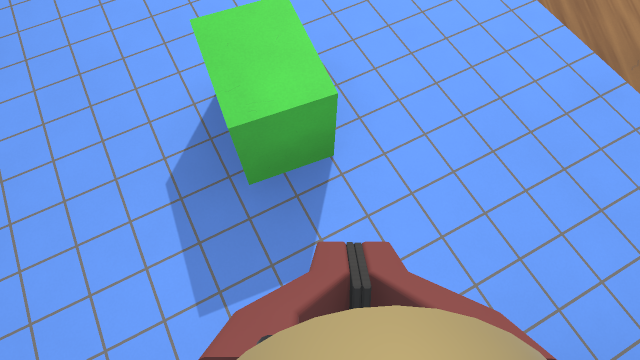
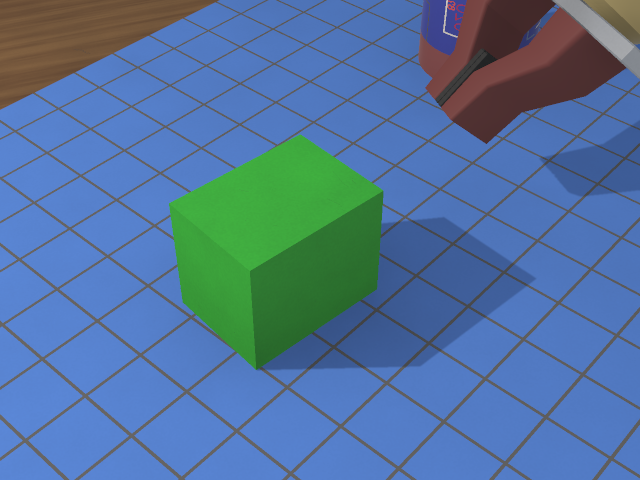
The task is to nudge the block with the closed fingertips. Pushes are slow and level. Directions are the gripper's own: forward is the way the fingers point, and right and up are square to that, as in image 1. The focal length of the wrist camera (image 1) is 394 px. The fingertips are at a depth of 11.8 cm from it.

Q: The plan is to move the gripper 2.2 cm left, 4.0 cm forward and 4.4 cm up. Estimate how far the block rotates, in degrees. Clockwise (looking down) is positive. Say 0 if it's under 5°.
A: 0
